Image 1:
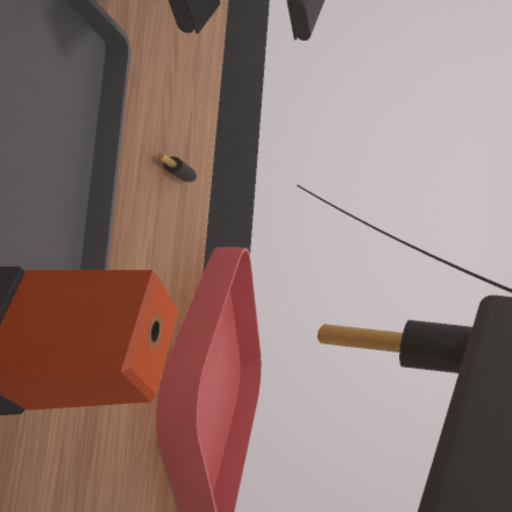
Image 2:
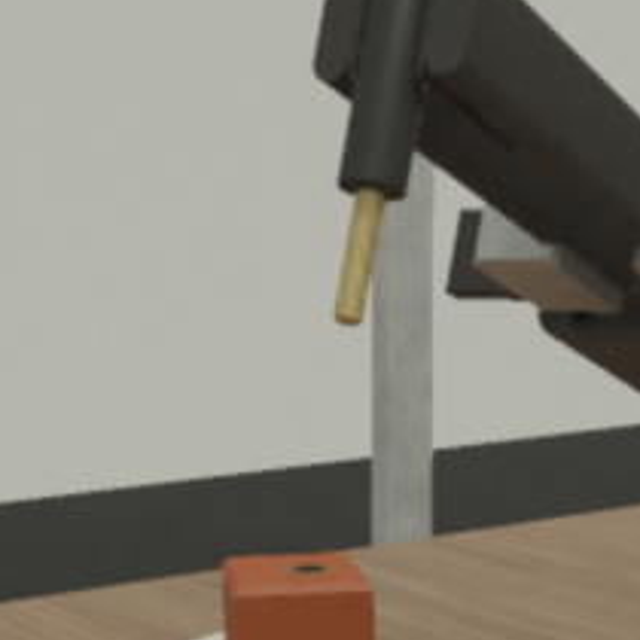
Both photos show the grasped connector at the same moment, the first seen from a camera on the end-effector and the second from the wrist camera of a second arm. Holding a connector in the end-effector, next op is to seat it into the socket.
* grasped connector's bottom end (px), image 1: [320, 333]
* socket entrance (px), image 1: [155, 331]
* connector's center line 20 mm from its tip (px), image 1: [415, 344]
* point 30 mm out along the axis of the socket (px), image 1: [312, 326]
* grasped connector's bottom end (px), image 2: [346, 324]
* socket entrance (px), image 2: [308, 569]
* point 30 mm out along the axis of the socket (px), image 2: [305, 344]
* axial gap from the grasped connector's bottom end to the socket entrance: 32.1 mm
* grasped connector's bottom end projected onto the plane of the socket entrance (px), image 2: [348, 560]
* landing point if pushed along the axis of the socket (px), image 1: [139, 340]
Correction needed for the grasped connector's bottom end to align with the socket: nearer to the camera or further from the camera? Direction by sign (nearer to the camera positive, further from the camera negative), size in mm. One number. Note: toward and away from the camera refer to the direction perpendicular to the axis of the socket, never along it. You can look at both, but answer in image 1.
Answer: -7.4
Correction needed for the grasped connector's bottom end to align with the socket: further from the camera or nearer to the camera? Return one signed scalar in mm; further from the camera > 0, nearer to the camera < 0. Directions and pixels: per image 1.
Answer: +7.4
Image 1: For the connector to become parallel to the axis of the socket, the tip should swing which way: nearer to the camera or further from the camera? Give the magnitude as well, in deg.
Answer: 18 degrees nearer
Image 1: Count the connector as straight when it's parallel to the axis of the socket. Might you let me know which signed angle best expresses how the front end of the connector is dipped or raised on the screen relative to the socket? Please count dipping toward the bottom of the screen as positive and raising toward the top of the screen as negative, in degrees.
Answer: -8°
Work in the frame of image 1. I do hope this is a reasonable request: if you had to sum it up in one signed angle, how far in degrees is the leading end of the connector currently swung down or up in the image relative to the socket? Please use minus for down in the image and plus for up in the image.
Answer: +8°
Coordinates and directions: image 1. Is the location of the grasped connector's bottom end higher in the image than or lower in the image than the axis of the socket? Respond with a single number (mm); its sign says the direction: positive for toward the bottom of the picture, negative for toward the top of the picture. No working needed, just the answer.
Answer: +1.6
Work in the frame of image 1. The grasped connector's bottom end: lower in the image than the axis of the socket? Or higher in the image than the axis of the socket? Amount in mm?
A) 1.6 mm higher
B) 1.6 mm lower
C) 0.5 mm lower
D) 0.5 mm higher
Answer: B
